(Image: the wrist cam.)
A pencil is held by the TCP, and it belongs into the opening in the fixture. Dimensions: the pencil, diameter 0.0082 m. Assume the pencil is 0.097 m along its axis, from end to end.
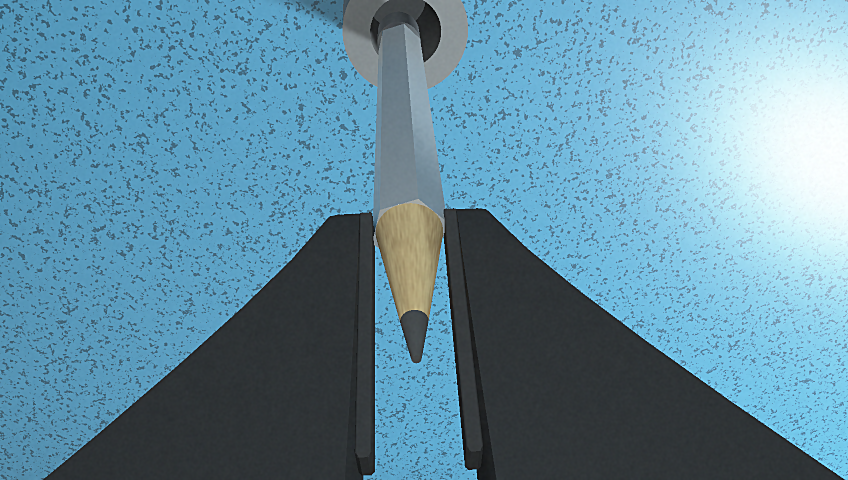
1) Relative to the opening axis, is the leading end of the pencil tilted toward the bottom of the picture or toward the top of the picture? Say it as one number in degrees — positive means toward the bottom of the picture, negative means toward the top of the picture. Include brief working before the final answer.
Leading end at (398, 31)
50 mm back along its center line: (403, 129)
If it were straight, that would be at (420, 123)
The difference has a component of 5.3 px toward the bottom of the picture
At about 6.79 px/mm, that's 5.3 / 6.79 = 0.8 mm
Its back end leans asin(0.8 / 50) = 1° that way, so its leading end points toward the top of the picture
=> -1
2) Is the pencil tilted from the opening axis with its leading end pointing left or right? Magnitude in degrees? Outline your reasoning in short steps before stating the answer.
Leading end at (398, 31)
50 mm back along its center line: (403, 129)
If it were straight, that would be at (420, 123)
The difference has a component of 16.7 px left
At about 7.2 px/mm, that's 16.7 / 7.2 = 2.3 mm
Its back end leans asin(2.3 / 50) = 3° that way, so its leading end points right
=> 3° right
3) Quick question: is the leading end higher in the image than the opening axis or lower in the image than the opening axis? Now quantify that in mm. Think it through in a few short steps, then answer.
Leading end at (398, 31), opening at (405, 32)
Gap along the axis ≈ 0.3 mm
Pushed straight in, it lands at (398, 31)
Its miss has a component of 2.0 px toward the top of the picture
Scale that way ≈ 5.01 px/mm
Offset = 2.0 / 5.01 = 0.4 mm
=> 0.4 mm higher
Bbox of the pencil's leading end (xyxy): [382, 15, 413, 46]
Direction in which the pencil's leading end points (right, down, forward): [-0.05, -0.53, 0.85]
